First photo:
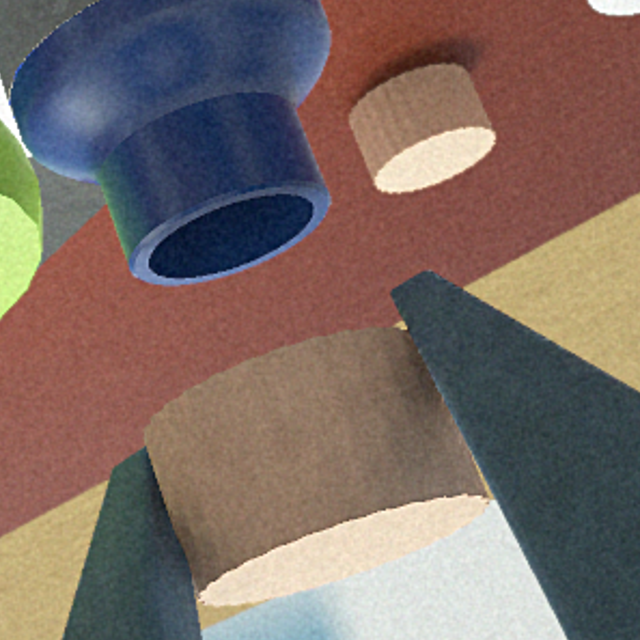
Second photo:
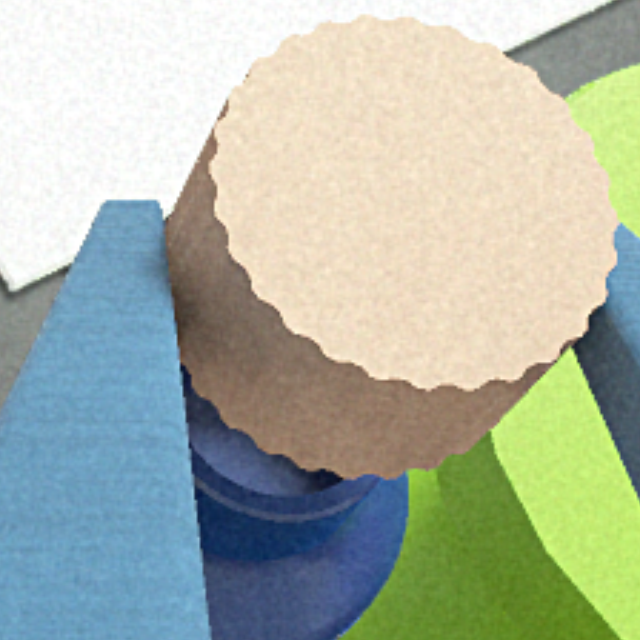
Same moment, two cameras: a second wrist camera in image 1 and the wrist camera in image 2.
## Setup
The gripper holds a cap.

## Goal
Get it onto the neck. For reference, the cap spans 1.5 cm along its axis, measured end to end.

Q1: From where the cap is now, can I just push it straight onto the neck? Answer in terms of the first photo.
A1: No. Shift the cap 1 mm toward the camera. Then push it straight on.
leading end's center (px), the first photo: (282, 391)
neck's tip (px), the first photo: (231, 238)
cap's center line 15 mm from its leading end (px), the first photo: (342, 552)
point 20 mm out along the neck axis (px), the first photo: (306, 440)
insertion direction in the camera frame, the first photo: [-0.28, -0.89, 0.35]
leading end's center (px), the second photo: (344, 296)
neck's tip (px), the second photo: (276, 393)
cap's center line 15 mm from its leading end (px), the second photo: (415, 194)
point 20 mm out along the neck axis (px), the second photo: (358, 275)
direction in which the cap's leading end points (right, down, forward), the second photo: [-0.16, 0.48, 0.86]
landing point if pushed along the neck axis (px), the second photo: (284, 382)
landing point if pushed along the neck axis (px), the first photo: (227, 243)
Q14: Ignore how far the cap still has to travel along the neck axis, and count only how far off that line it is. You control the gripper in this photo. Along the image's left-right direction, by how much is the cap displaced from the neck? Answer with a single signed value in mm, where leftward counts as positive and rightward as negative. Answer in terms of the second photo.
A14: -1 mm
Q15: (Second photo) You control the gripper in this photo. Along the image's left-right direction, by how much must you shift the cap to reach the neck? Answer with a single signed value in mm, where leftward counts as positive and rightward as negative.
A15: +1 mm
